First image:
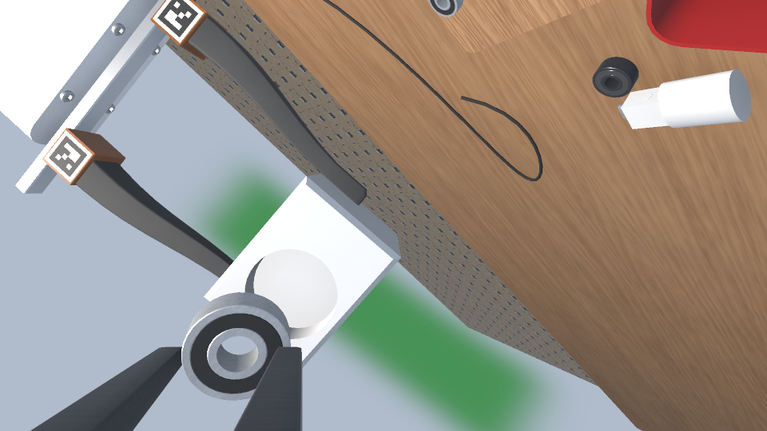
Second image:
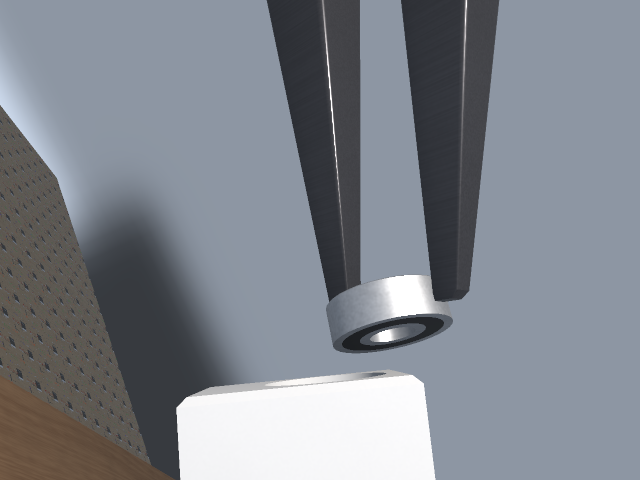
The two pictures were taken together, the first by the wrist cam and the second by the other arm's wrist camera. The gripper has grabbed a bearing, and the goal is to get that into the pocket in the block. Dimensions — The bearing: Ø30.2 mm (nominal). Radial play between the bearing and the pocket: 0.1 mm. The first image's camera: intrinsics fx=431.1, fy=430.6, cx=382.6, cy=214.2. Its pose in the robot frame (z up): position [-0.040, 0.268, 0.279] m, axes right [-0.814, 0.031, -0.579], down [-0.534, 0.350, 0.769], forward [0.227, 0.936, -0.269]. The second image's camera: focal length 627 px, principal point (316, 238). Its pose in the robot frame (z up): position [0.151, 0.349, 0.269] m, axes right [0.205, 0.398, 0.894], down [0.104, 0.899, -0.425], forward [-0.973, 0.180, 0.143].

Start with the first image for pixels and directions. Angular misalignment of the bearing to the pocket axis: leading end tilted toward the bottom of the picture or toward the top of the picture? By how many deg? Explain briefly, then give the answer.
Leading end at (240, 337)
10 mm back along its center line: (237, 354)
If it were straight, that would be at (228, 351)
The difference has a component of 3.5 px toward the bottom of the picture
At about 3.32 px/mm, that's 3.5 / 3.32 = 1.1 mm
Its tail end leans asin(1.1 / 10) = 6° that way, so its leading end points toward the top of the picture
So: 6° up
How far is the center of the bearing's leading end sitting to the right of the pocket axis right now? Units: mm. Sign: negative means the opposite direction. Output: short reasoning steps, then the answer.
Leading end at (240, 337), pocket at (291, 294)
Gap along the axis ≈ 9.2 mm
Pushed straight in, it lands at (249, 326)
Its miss has a component of 42.9 px left
Scale that way ≈ 3.03 px/mm
Offset = 42.9 / 3.03 = 14.2 mm
So: -14.2
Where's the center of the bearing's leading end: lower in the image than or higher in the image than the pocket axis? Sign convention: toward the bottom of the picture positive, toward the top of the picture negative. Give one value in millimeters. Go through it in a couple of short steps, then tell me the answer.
Leading end at (240, 337), pocket at (291, 294)
Gap along the axis ≈ 9.2 mm
Pushed straight in, it lands at (249, 326)
Its miss has a component of 32.1 px toward the bottom of the picture
Scale that way ≈ 2.93 px/mm
Offset = 32.1 / 2.93 = 11.0 mm
So: 11.0
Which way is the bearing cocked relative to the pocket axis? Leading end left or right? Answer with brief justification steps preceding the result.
Leading end at (240, 337)
10 mm back along its center line: (237, 354)
If it were straight, that would be at (228, 351)
The difference has a component of 8.4 px right
At about 3.48 px/mm, that's 8.4 / 3.48 = 2.4 mm
Its tail end leans asin(2.4 / 10) = 14° that way, so its leading end points left
So: left
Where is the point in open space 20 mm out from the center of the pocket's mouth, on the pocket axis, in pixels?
(276, 315)
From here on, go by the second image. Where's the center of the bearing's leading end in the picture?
(392, 334)
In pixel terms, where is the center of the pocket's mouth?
(325, 379)
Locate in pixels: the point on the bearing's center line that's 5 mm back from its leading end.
(388, 315)
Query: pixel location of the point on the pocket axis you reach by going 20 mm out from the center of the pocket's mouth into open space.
(317, 298)
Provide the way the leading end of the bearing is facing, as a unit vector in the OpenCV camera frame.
[0.18, 0.90, -0.41]
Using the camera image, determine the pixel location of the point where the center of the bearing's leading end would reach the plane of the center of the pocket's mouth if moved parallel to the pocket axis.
(397, 372)
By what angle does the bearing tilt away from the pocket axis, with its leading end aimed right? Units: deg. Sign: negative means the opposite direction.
6
